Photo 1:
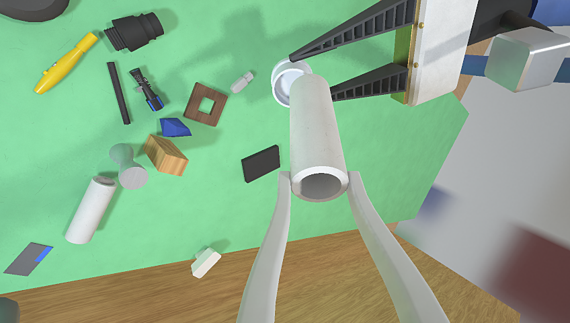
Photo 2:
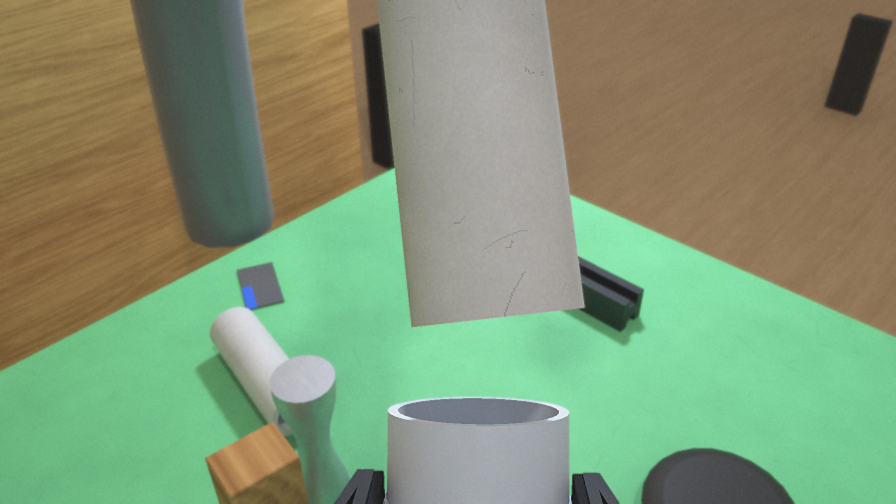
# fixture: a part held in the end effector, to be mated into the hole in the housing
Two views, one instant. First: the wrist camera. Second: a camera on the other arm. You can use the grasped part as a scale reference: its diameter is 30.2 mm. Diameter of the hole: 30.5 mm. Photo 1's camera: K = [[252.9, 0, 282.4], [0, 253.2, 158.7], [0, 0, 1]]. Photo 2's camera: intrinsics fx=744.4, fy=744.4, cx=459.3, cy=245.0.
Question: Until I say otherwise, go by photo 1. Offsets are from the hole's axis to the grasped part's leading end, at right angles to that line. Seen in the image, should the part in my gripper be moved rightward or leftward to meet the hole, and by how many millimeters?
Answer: Leftward, 12.6 mm
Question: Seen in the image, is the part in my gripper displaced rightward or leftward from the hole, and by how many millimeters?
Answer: Rightward, 12.6 mm
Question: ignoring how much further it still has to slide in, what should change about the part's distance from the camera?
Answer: make it farther
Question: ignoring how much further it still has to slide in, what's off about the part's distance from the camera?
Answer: it's too close
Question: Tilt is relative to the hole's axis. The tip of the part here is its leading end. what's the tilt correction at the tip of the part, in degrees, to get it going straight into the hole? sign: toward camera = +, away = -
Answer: -7.1°
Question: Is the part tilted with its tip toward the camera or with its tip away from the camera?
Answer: It's tilted 7.1° with its tip toward the camera.
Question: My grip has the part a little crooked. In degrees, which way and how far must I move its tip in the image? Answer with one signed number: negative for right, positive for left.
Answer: 2.0°
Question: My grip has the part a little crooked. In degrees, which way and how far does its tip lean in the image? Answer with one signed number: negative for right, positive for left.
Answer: -2.0°
